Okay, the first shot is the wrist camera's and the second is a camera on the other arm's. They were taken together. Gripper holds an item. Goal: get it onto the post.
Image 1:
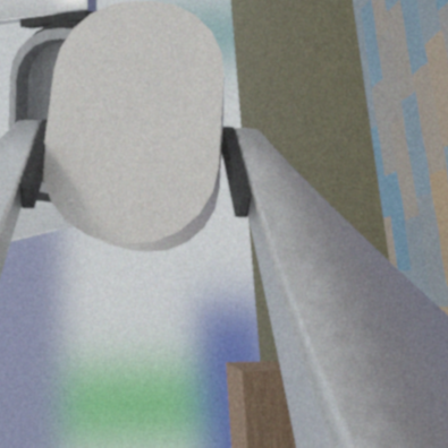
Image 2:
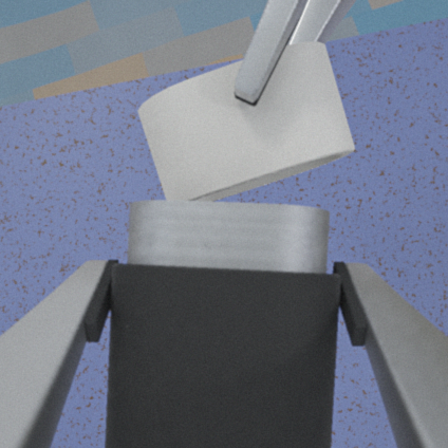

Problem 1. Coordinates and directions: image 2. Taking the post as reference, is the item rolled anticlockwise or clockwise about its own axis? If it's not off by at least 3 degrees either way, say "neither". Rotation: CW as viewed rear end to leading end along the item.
neither
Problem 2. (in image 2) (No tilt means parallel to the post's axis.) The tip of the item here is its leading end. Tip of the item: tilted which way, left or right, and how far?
20° to the right
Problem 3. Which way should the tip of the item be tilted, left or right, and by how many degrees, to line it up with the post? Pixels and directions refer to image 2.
Left, 20 degrees
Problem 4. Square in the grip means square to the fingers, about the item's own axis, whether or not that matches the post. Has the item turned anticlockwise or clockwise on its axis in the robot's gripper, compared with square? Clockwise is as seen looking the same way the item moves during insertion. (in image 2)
Clockwise
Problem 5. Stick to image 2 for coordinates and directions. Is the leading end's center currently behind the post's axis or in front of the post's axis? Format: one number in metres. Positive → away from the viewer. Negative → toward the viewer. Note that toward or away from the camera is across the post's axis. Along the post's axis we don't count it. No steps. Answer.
+0.019
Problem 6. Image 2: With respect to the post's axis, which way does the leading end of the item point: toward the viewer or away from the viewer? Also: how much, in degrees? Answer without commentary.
Away, 5 degrees
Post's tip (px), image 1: (61, 113)
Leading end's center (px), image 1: (148, 146)
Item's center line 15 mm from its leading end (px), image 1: (138, 126)
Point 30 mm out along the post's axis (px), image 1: (24, 124)
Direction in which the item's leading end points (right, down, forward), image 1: [0.17, 0.24, 0.96]
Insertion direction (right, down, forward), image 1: [0.11, -0.11, 0.99]
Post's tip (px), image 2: (229, 209)
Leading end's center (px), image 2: (260, 182)
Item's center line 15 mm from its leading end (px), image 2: (240, 115)
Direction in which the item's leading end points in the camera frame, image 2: [0.30, 0.95, 0.08]
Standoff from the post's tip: 0.008 m
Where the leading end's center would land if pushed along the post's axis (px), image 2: (258, 220)
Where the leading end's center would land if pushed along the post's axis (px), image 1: (151, 142)
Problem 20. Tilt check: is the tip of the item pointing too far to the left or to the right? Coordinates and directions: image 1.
right
